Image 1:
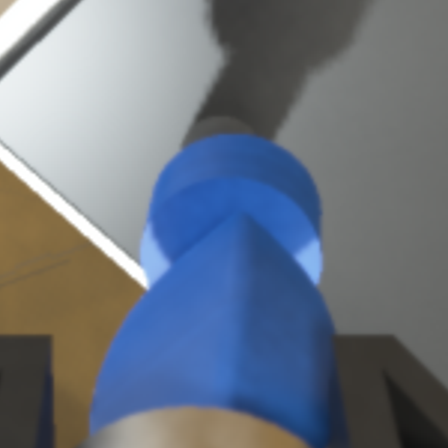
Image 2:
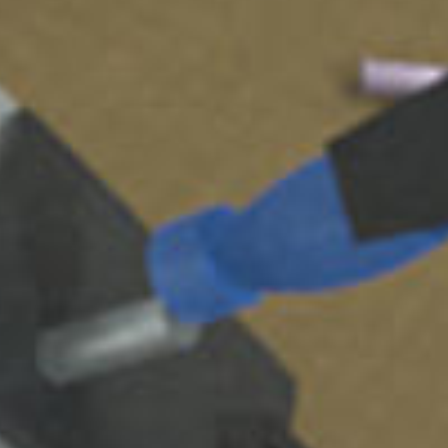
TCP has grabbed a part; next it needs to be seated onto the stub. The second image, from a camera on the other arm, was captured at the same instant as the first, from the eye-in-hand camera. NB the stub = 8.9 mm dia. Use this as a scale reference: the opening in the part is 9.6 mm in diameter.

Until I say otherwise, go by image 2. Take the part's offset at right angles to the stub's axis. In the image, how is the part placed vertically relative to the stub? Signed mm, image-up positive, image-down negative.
+6.4 mm
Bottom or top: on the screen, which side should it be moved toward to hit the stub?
bottom
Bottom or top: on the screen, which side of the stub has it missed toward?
top
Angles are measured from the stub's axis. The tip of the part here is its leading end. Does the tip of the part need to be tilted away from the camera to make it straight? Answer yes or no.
no
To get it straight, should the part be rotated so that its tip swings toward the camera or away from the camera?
Toward the camera
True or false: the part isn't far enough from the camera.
False
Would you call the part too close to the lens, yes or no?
No
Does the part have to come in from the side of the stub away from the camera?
Yes
